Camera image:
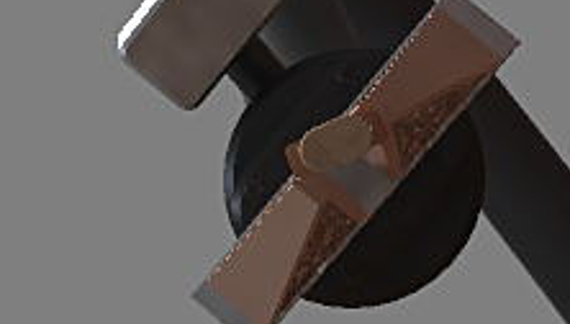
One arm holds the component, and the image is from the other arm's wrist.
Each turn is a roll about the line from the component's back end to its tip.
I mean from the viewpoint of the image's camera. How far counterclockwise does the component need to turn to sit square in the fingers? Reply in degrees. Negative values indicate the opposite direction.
27

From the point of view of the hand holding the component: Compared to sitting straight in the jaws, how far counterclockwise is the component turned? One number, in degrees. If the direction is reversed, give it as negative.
27

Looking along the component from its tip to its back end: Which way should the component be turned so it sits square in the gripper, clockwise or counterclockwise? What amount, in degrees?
counterclockwise, 27°
